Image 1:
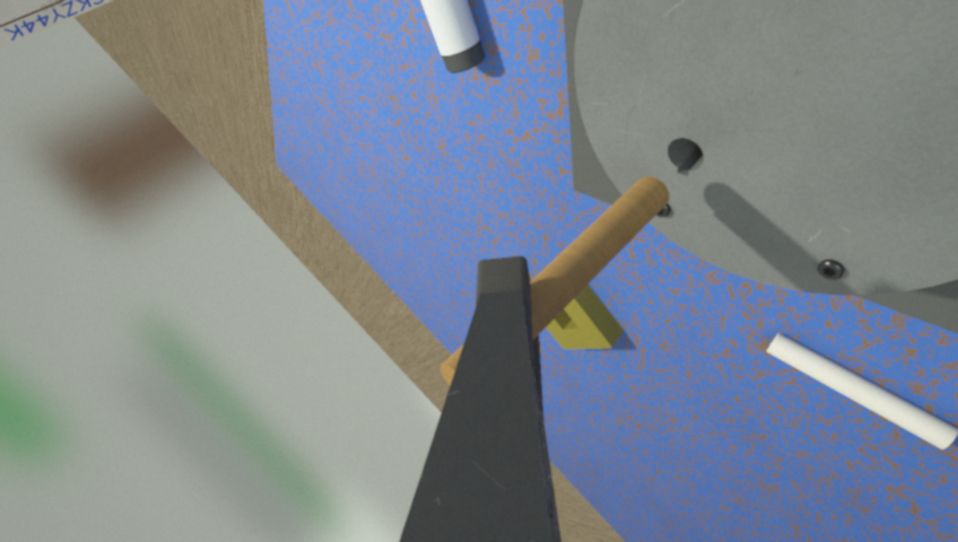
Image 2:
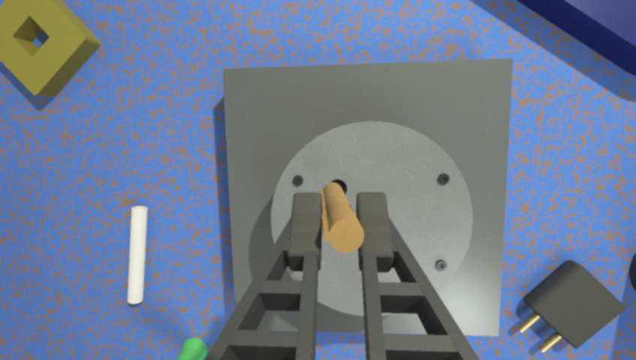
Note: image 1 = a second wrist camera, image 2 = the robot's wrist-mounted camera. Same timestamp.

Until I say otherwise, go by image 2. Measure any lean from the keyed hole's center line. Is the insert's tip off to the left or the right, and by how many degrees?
The left, 4°
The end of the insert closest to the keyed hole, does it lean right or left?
It leans left.
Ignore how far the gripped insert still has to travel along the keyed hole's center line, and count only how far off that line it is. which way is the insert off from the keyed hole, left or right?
left
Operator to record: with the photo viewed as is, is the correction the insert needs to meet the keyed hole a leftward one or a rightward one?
Rightward
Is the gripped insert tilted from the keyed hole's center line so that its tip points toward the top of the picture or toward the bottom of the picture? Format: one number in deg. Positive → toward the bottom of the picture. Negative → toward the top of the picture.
0
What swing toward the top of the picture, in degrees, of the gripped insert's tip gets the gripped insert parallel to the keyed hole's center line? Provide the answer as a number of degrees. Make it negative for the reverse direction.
0
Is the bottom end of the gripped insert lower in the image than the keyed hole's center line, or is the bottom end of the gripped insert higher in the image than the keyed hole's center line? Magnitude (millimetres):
higher, 1 mm
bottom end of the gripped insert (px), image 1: (652, 192)
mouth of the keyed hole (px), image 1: (685, 154)
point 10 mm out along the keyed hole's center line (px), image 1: (662, 179)
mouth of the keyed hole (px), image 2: (337, 188)
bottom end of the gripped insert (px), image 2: (332, 192)
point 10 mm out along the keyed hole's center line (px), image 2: (337, 192)
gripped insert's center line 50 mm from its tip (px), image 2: (342, 222)
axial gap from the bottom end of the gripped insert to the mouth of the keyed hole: 13 mm
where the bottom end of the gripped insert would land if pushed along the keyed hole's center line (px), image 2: (333, 187)
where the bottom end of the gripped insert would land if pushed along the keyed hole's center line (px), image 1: (681, 161)
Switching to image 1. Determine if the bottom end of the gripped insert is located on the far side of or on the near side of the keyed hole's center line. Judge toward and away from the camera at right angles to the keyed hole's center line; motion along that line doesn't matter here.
far side
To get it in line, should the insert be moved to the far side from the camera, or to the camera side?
To the camera side, 2 mm.
